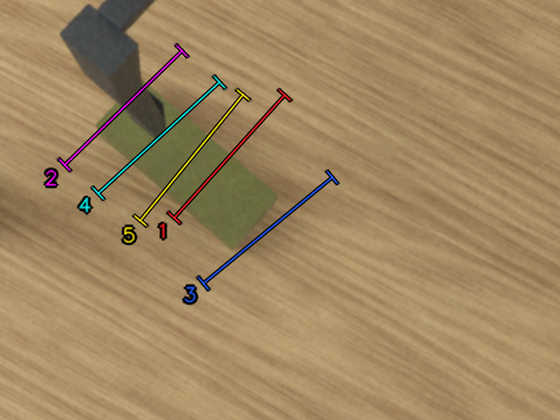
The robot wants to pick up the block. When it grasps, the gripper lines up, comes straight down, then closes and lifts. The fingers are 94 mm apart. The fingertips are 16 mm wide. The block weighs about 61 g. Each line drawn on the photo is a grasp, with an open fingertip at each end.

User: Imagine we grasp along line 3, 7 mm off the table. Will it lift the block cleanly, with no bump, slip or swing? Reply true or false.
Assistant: false
